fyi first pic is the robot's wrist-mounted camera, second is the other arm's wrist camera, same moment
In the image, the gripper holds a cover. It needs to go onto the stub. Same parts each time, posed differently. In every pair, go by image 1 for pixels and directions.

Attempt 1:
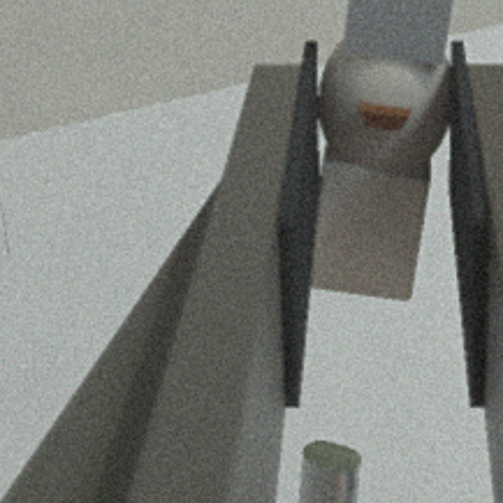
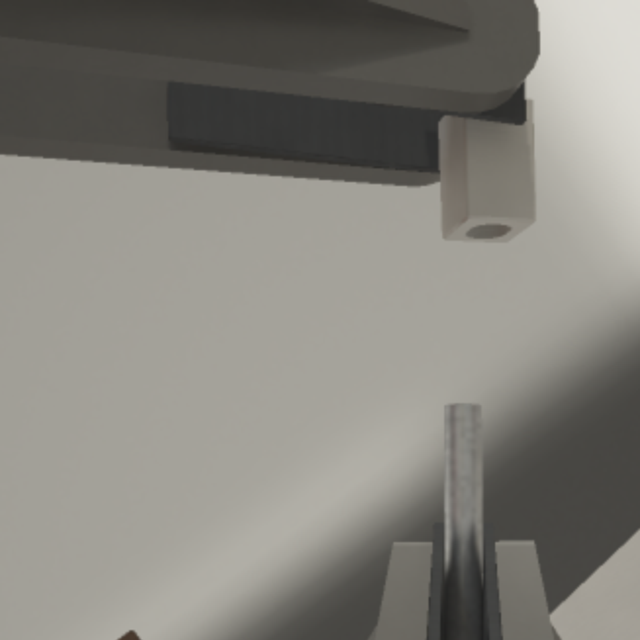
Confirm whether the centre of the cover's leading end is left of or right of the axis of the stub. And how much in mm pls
1.1 mm right

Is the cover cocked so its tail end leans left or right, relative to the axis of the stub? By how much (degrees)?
2° right

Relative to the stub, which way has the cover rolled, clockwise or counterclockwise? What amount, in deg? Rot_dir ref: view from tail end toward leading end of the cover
17° counterclockwise

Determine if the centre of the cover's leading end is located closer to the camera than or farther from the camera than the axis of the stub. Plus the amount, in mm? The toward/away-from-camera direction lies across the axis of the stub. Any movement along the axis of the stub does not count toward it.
2.8 mm farther

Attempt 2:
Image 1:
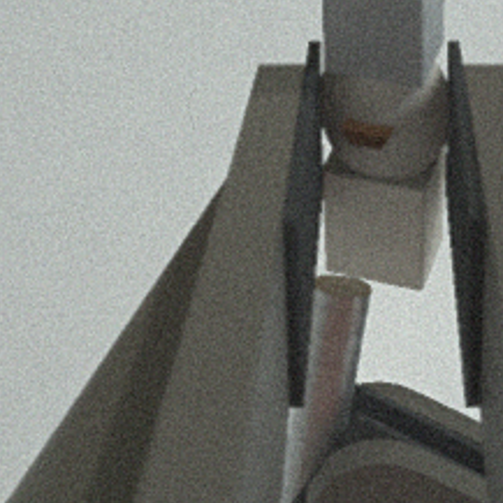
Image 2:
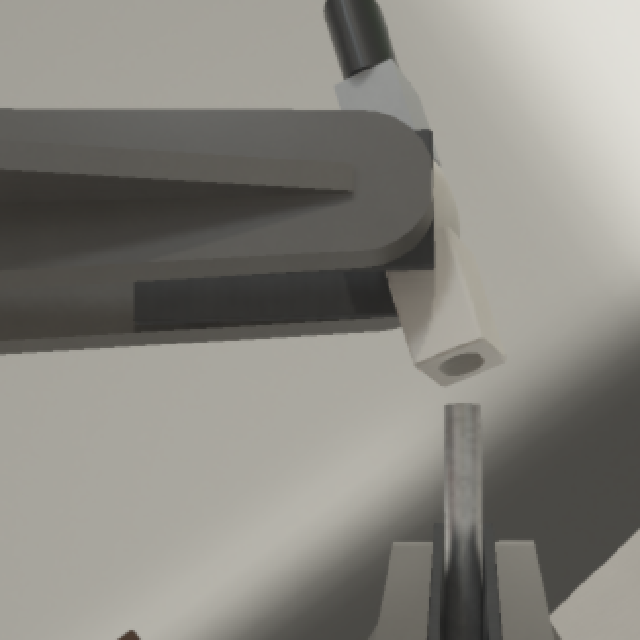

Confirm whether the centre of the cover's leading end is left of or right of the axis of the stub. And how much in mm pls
3.7 mm right

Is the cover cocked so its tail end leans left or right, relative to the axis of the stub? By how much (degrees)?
8° left

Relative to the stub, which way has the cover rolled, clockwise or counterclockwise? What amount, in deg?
17° clockwise

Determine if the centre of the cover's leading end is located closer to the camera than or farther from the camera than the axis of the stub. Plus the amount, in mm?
0.3 mm farther

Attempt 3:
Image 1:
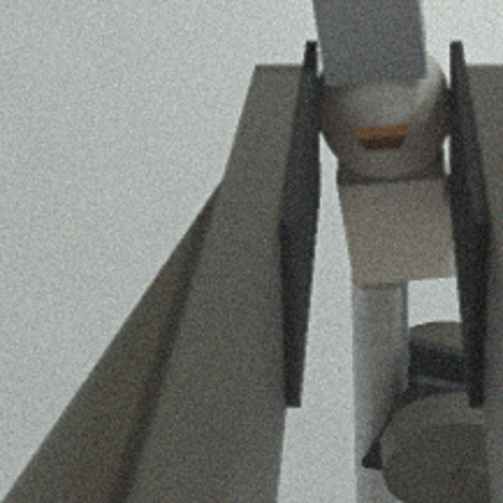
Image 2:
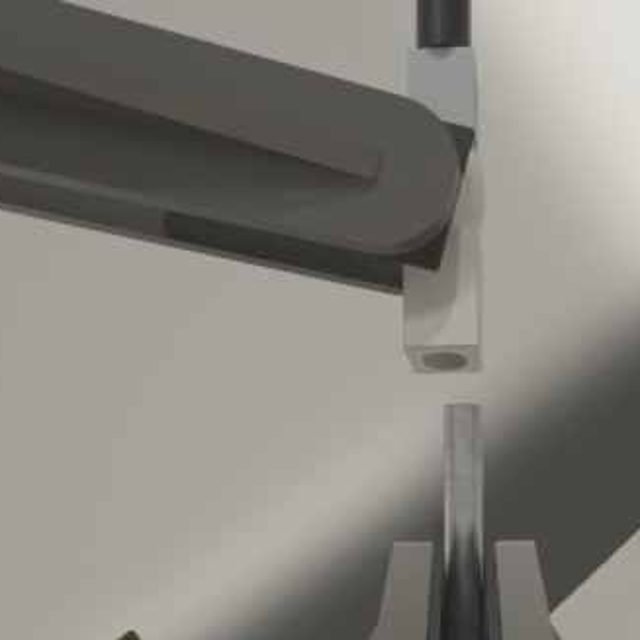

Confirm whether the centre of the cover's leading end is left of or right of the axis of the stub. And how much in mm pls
2.4 mm right

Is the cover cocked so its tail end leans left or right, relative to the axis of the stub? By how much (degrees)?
6° left

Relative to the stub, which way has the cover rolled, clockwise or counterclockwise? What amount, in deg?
4° clockwise

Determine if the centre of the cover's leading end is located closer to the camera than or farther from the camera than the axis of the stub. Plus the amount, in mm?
1.8 mm closer

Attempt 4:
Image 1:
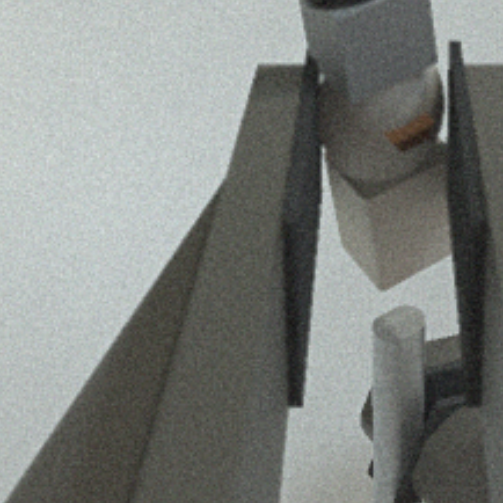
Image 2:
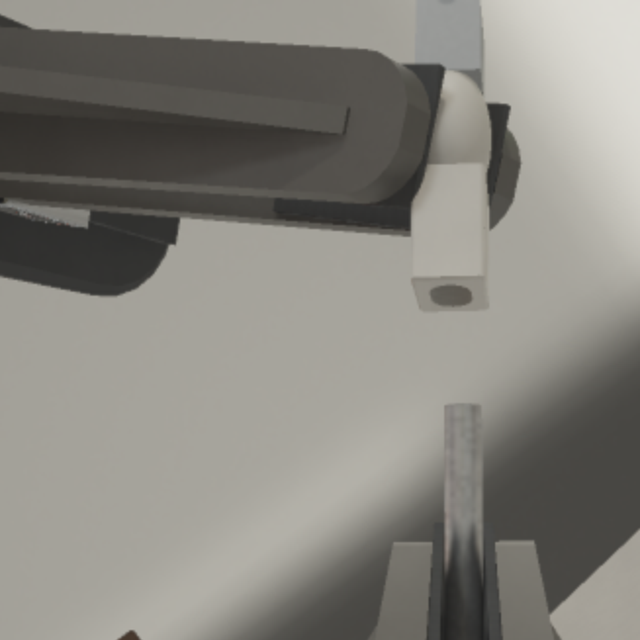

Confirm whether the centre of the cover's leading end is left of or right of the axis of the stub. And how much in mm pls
0.3 mm right

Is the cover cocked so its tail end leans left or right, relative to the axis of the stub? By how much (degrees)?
6° left

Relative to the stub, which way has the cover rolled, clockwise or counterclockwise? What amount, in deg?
4° clockwise

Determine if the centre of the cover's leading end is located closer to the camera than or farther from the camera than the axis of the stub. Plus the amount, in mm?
1.3 mm closer

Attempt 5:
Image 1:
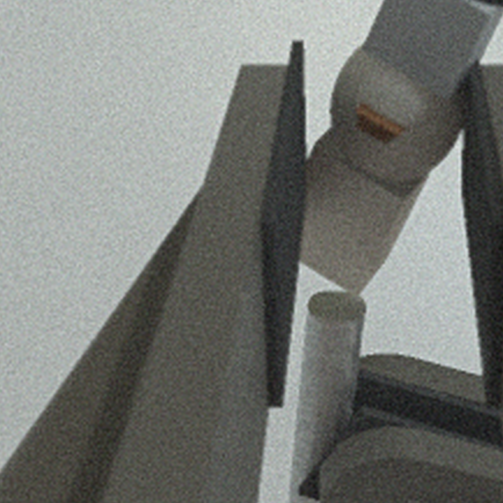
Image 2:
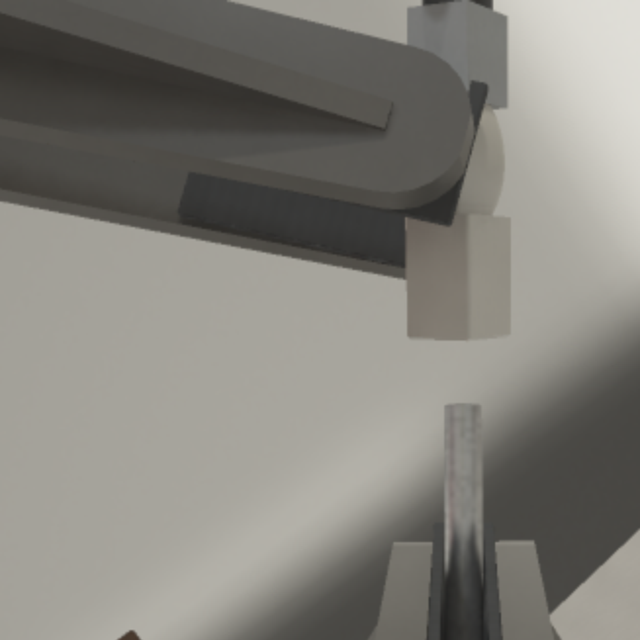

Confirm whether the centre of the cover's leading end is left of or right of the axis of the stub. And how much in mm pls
1.3 mm left

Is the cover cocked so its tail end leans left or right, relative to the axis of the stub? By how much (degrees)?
14° right

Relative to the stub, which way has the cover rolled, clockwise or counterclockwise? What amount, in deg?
30° clockwise

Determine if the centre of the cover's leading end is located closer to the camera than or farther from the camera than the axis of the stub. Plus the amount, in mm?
0.5 mm closer
